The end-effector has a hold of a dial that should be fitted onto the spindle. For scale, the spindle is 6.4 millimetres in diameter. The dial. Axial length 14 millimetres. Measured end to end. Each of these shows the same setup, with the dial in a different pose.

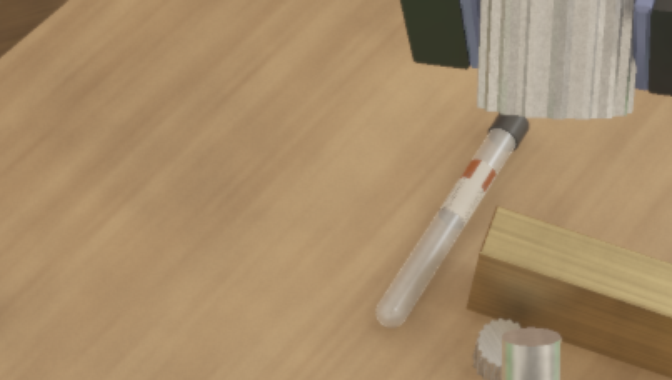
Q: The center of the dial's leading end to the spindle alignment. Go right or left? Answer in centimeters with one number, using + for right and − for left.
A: -0.21

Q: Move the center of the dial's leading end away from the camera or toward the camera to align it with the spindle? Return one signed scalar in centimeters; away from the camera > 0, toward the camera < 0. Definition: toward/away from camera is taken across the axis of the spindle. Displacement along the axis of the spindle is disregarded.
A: -0.06

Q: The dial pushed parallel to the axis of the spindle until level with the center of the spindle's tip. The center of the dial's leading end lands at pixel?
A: (550, 335)

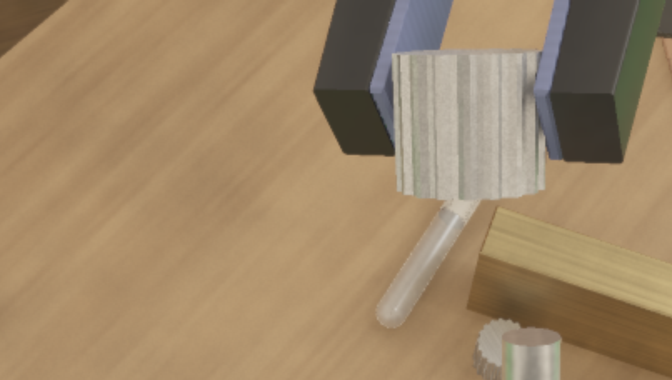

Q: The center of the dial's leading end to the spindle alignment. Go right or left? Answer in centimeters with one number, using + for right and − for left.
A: +0.64

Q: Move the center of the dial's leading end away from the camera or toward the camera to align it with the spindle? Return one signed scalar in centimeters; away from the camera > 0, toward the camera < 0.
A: -0.22

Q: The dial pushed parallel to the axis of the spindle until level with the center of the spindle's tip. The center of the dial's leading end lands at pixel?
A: (472, 330)

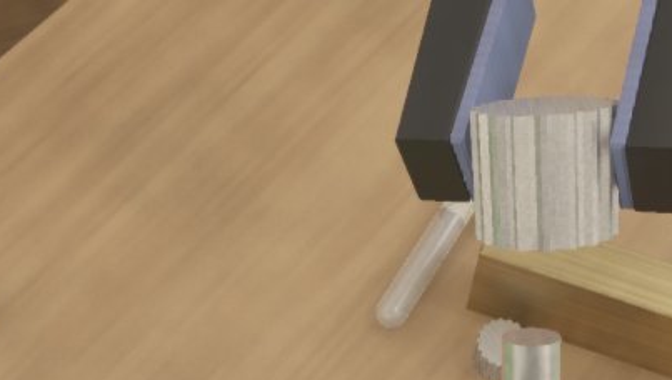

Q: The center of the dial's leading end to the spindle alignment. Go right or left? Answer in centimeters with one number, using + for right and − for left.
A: -0.16

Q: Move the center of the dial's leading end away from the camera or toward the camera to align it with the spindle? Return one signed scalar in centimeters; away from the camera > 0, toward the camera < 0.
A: -0.59

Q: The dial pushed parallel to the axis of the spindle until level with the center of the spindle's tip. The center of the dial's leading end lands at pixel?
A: (545, 320)

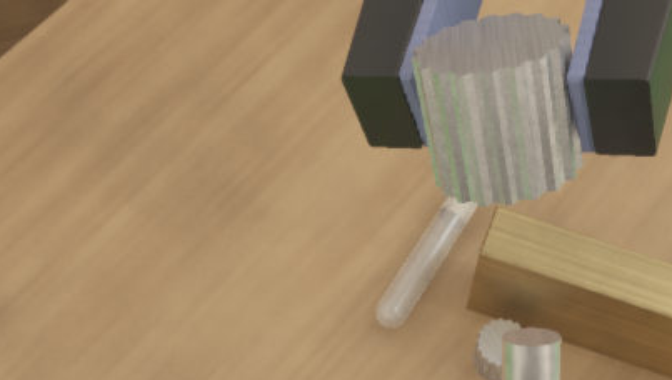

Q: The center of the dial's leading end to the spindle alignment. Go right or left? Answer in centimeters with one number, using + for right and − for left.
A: +0.25

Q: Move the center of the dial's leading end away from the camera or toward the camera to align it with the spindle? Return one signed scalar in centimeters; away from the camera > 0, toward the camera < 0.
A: -0.29

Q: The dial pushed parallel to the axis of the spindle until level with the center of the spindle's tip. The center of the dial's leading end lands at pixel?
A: (508, 328)

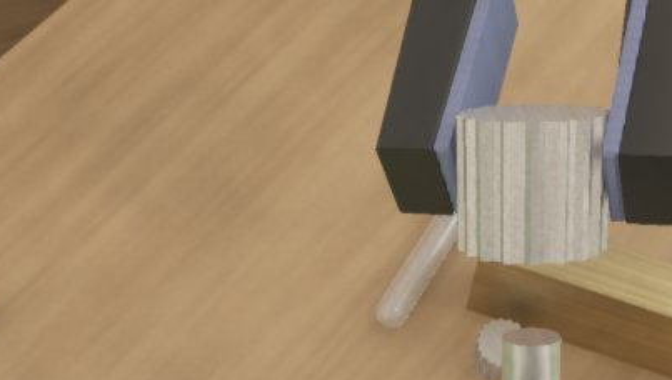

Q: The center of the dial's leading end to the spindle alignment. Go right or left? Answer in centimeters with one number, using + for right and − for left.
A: 0.00

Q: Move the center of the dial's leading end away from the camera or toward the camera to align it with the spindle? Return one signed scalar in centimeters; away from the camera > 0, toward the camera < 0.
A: +0.01

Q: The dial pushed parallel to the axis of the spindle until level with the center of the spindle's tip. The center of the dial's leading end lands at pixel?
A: (531, 337)

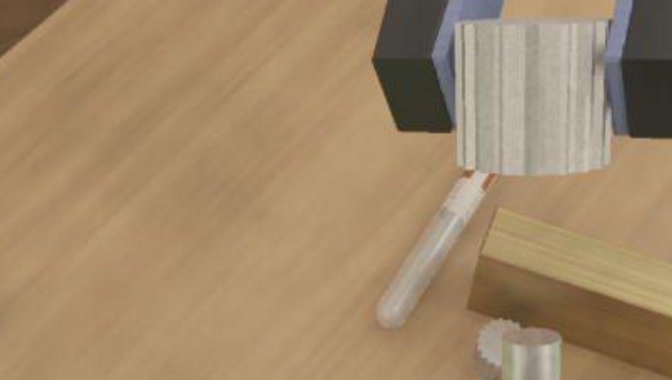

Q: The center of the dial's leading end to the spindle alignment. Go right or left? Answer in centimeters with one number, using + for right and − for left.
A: 0.00

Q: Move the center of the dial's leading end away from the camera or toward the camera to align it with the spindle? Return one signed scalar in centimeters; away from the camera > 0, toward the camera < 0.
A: 0.00

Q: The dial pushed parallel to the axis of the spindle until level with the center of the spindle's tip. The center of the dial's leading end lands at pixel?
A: (531, 336)

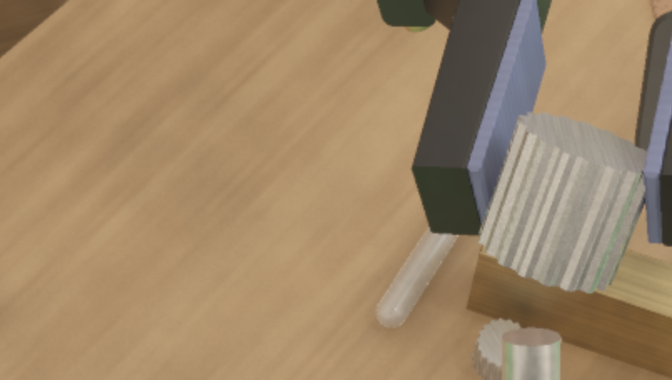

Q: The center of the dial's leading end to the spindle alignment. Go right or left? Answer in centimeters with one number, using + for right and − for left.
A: -0.14

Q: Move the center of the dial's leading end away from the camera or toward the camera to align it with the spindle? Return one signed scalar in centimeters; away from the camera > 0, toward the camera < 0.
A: -0.55

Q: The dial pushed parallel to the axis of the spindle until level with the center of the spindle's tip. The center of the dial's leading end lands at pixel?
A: (544, 321)

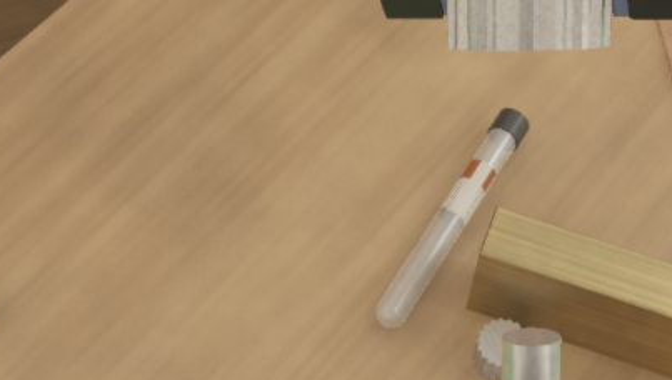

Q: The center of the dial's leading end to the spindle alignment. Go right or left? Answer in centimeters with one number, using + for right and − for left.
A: +0.05

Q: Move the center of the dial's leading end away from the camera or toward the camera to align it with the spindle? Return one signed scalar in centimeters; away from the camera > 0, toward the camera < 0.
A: +0.18

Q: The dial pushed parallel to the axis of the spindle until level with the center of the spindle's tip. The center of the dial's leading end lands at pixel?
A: (526, 342)
